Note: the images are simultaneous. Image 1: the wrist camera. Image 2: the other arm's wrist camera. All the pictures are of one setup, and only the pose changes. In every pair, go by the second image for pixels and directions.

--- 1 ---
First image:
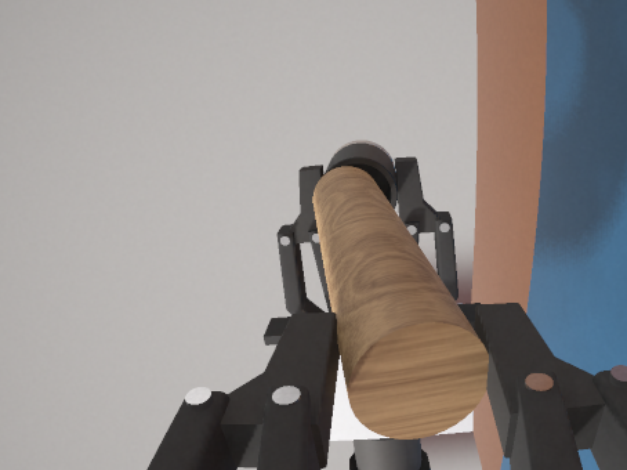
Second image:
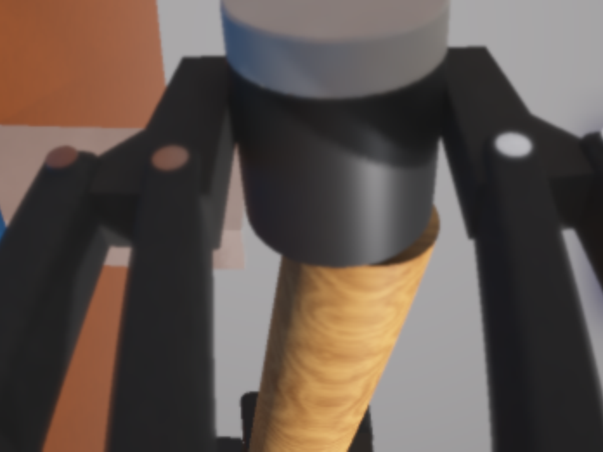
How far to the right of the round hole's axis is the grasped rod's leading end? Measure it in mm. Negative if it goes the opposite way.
4.8
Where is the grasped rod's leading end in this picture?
(366, 210)
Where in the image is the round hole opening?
(339, 200)
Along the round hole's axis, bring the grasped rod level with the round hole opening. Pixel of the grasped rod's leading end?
(366, 199)
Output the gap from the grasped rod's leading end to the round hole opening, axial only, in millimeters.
2.6 mm

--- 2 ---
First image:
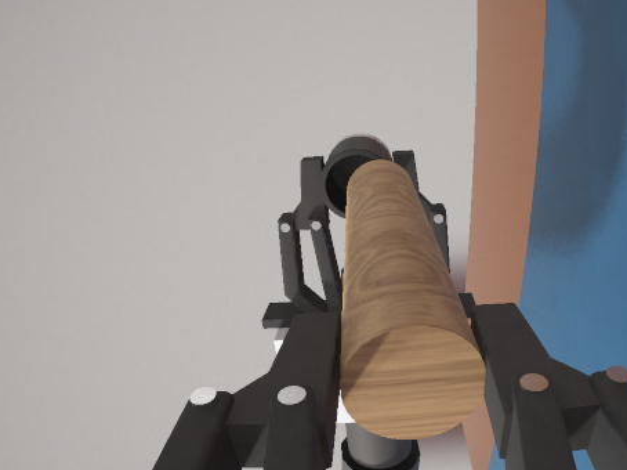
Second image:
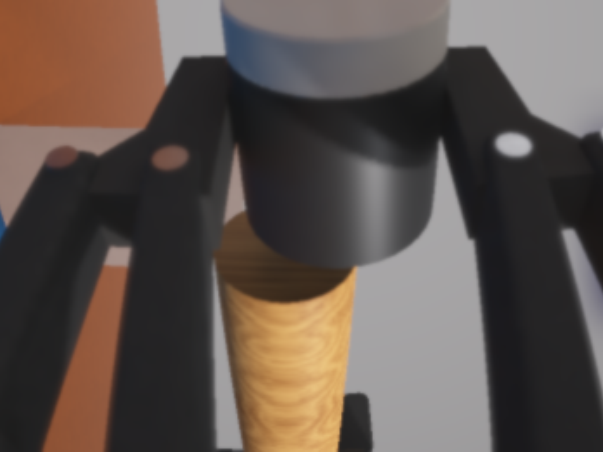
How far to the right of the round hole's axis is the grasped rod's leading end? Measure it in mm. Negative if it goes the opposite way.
-10.2
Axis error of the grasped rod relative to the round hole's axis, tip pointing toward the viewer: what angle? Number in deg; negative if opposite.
0
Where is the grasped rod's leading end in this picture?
(285, 248)
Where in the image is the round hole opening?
(339, 200)
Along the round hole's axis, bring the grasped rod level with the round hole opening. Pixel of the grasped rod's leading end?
(281, 201)
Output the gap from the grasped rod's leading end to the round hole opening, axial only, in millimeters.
12.0 mm

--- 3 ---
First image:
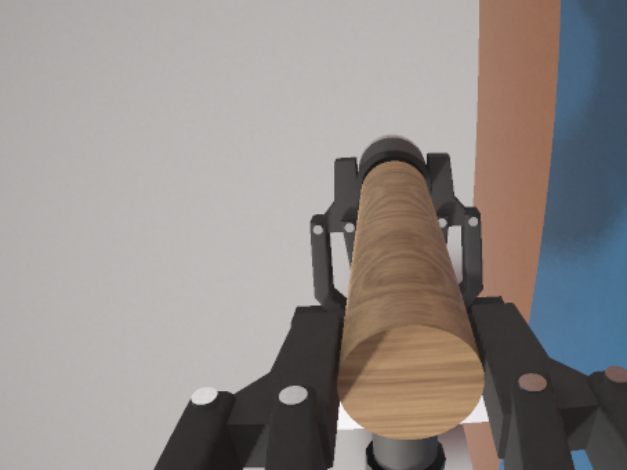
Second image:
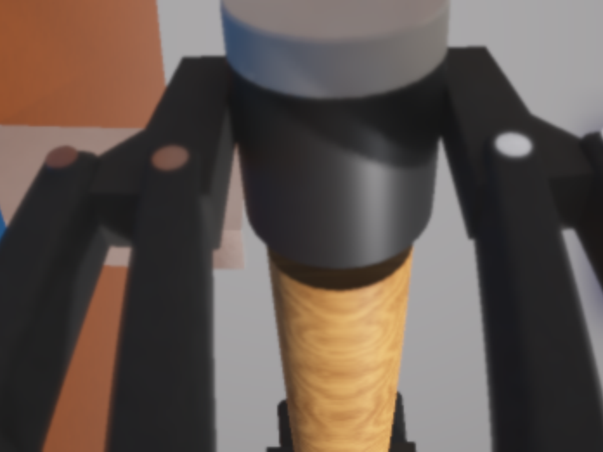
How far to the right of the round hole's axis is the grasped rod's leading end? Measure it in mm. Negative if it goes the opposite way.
0.0
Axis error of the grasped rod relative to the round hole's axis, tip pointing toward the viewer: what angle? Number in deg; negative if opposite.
0
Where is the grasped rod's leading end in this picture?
(339, 235)
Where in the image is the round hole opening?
(339, 200)
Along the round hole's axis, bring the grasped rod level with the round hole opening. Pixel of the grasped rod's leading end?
(339, 200)
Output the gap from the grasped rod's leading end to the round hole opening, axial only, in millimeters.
8.8 mm

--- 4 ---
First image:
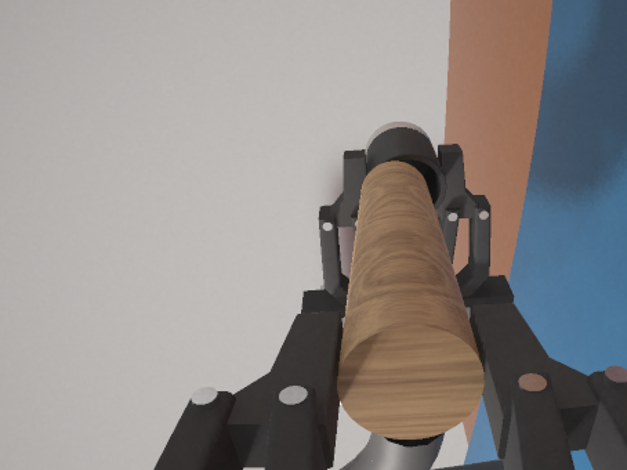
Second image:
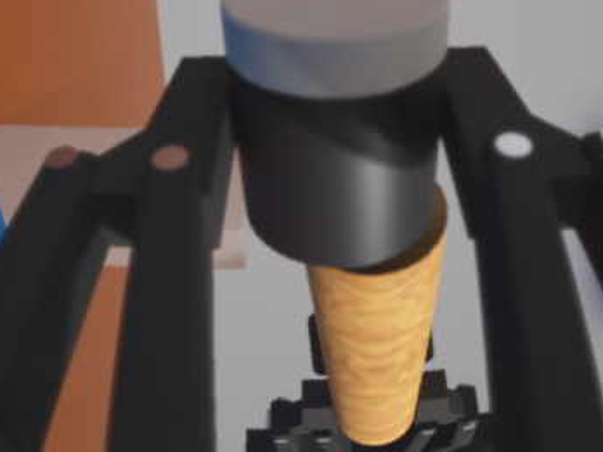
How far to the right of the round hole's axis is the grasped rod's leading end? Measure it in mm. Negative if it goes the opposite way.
5.9
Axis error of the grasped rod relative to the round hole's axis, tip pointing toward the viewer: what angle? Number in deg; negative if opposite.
12
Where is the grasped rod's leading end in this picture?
(372, 210)
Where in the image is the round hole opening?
(339, 200)
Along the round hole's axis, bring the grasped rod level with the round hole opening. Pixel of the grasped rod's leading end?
(372, 198)
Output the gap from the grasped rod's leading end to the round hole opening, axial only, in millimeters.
3.0 mm

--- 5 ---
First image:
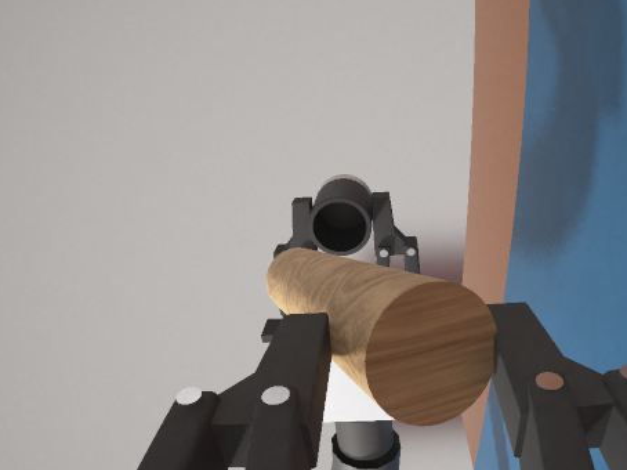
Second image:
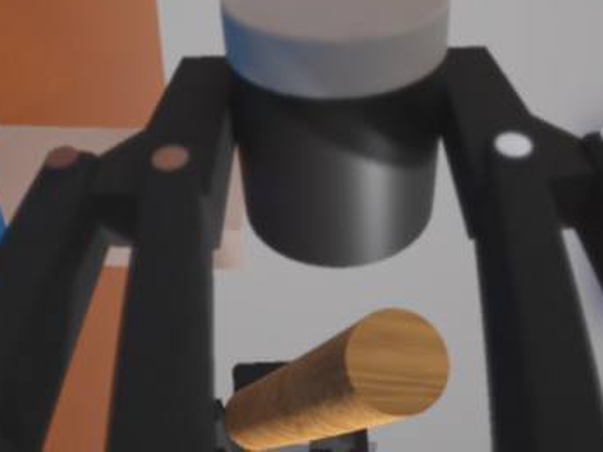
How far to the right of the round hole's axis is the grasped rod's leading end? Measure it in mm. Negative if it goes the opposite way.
13.7
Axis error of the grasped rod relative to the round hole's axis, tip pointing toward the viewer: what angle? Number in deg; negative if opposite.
19
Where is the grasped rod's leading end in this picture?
(399, 361)
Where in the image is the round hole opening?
(339, 200)
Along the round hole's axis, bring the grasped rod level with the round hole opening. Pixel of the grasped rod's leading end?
(416, 199)
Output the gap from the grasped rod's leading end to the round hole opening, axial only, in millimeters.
52.4 mm

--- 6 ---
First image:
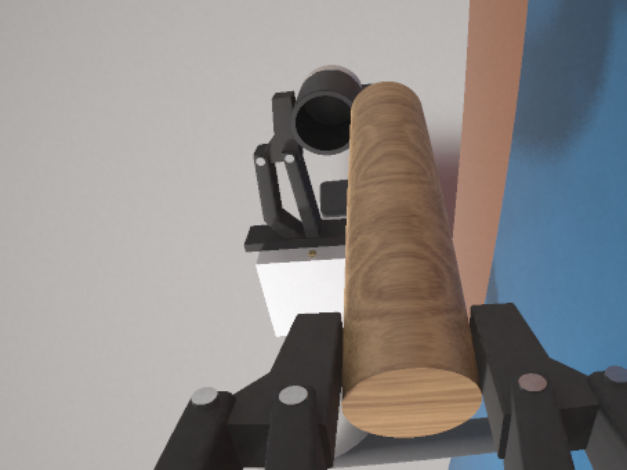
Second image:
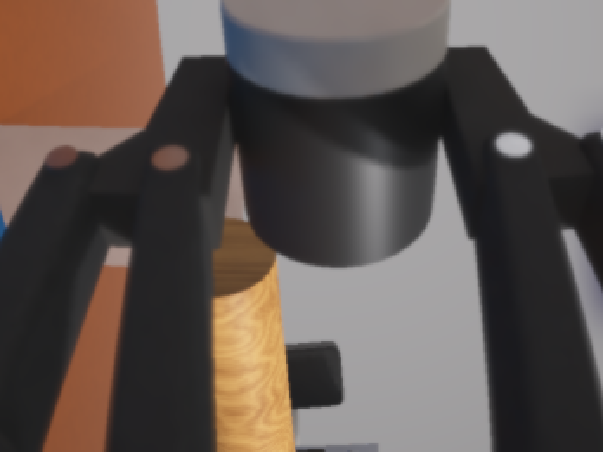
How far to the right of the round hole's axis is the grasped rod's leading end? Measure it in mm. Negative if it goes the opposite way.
-25.5
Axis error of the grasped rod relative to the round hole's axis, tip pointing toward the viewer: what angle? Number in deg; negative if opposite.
-4
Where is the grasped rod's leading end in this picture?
(216, 254)
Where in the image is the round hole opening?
(339, 200)
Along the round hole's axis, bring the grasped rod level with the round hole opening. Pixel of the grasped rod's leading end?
(197, 154)
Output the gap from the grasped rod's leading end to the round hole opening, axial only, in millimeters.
29.2 mm
